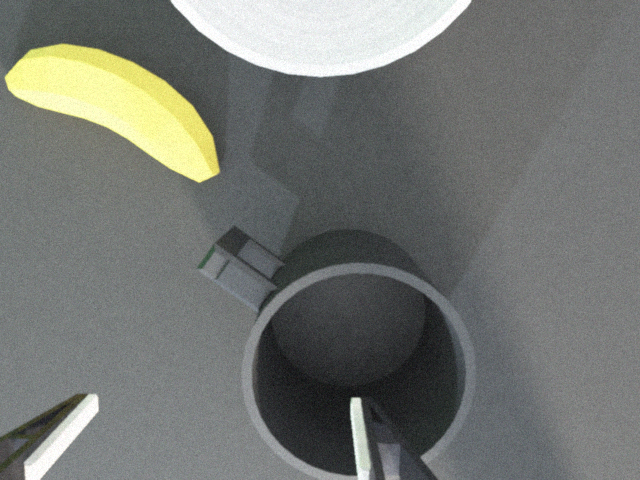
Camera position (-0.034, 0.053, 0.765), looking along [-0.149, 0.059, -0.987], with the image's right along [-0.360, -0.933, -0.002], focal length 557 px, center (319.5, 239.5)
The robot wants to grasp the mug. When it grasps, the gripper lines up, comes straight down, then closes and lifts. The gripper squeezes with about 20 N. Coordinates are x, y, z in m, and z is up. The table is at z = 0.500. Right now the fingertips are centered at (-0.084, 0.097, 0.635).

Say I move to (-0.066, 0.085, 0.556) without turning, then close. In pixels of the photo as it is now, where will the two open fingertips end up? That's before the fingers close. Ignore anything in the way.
(189, 258) and (353, 260)

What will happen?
A finger hits the mug on the way in.

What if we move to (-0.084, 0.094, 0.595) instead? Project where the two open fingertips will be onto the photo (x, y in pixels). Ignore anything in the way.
(158, 342) and (355, 344)

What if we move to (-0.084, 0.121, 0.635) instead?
(13, 434) and (264, 437)

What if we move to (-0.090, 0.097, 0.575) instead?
(171, 340) and (347, 342)
